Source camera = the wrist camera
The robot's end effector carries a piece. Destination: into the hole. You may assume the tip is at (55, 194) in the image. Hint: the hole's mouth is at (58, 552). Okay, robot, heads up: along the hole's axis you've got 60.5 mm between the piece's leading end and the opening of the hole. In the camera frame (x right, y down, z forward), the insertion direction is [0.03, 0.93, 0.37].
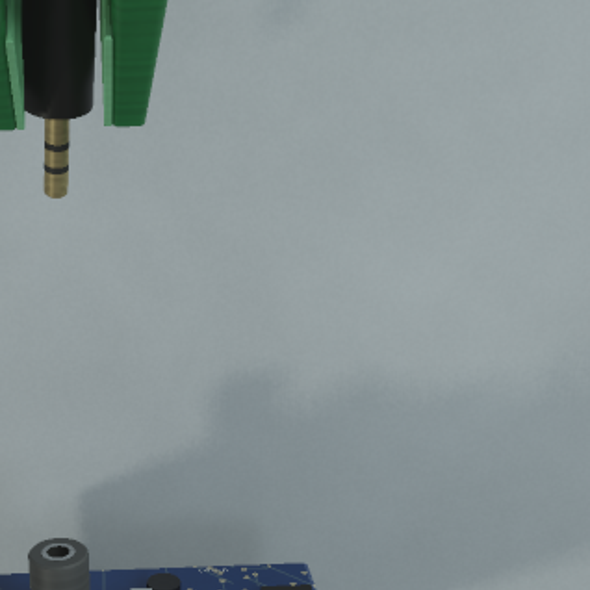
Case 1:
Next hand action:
Tilt the piece's rear end 3° to the left and 16° further from the camera, pivoting on its tip. Move the piece 2 mm to the left and 1 mm further from the camera. Then push it straight in.
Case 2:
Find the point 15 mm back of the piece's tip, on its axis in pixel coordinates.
(57, 97)
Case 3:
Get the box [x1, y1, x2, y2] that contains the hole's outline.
[46, 546, 69, 558]
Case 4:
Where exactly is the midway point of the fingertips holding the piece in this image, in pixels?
(62, 60)
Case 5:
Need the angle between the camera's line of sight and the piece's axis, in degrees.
61°
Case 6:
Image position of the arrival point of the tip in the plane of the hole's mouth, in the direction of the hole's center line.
(72, 555)
